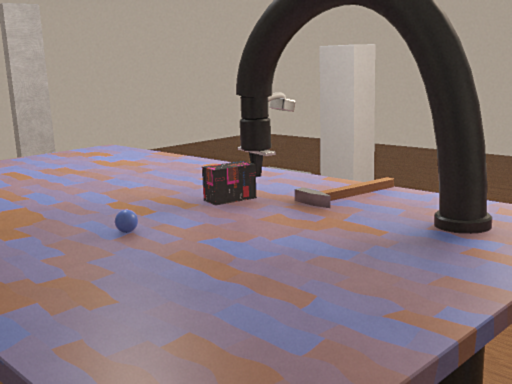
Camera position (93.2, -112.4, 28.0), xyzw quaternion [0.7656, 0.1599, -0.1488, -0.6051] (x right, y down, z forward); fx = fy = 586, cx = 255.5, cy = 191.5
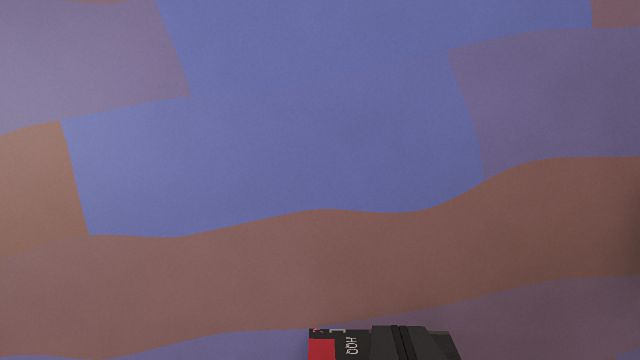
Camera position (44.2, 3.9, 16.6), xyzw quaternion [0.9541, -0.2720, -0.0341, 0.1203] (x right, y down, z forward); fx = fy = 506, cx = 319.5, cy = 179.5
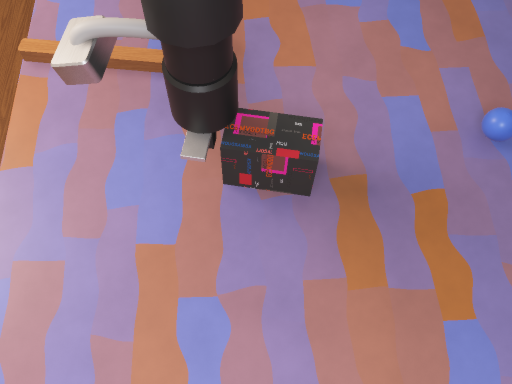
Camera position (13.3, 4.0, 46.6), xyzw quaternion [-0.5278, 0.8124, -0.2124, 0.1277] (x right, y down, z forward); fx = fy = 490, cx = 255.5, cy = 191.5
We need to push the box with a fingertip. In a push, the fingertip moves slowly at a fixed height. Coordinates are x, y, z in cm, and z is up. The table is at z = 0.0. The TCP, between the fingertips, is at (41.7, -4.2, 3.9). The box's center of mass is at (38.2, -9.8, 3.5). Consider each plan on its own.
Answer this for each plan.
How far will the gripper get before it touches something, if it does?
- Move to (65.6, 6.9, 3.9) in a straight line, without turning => All the way
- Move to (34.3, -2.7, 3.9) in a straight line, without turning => About 2.8 cm
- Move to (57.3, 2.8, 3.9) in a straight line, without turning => All the way
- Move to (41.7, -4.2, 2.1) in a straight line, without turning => All the way
